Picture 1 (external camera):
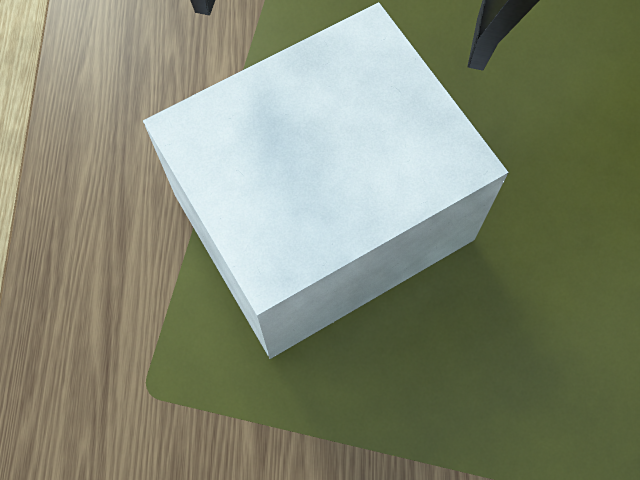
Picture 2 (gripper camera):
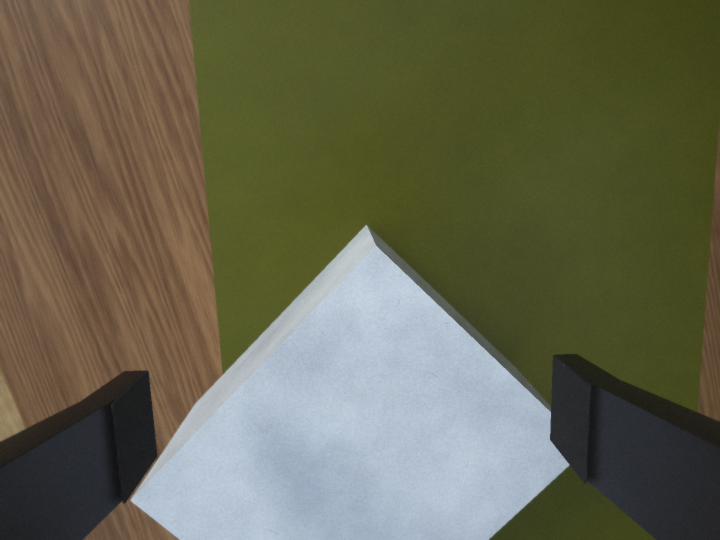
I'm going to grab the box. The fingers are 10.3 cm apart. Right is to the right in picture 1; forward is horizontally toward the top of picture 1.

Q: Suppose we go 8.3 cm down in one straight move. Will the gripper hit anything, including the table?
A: Yes.
